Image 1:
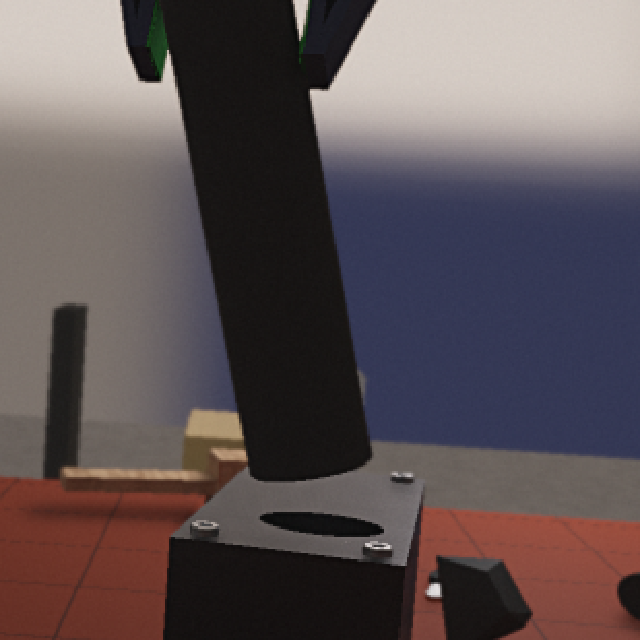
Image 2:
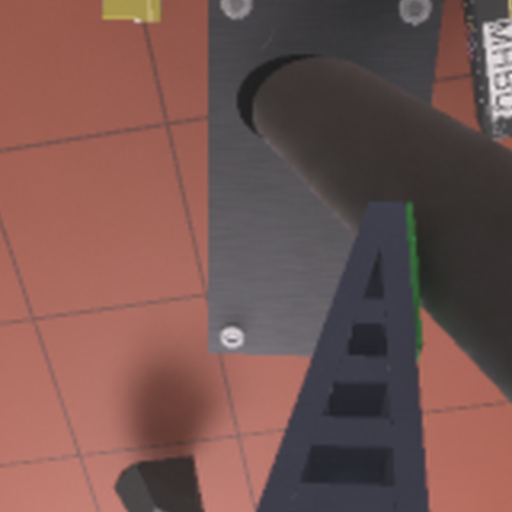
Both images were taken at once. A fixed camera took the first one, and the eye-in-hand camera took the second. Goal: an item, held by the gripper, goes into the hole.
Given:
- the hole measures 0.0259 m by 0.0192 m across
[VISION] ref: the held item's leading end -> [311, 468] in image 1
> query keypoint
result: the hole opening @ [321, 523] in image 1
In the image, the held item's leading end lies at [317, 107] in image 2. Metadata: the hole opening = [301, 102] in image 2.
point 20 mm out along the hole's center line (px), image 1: [329, 428]
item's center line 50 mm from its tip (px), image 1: [267, 225]
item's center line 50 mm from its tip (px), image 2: [416, 183]
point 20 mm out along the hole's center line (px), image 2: [303, 137]
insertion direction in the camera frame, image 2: [0.02, -0.51, 0.86]
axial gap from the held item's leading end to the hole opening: 12 mm
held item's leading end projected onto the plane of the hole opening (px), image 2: [315, 87]
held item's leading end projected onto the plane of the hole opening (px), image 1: [306, 525]

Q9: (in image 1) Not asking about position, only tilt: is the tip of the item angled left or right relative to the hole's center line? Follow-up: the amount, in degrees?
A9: right, 14°

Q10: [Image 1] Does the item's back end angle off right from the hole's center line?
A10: no

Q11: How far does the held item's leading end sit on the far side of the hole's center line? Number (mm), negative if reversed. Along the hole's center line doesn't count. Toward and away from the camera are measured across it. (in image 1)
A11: -3

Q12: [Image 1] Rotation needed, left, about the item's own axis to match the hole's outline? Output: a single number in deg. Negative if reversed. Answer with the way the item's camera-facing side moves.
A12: 0

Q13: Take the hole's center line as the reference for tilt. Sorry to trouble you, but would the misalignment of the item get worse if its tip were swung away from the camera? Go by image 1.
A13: Yes

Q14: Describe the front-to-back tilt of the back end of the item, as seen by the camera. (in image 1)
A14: Leaning toward the camera
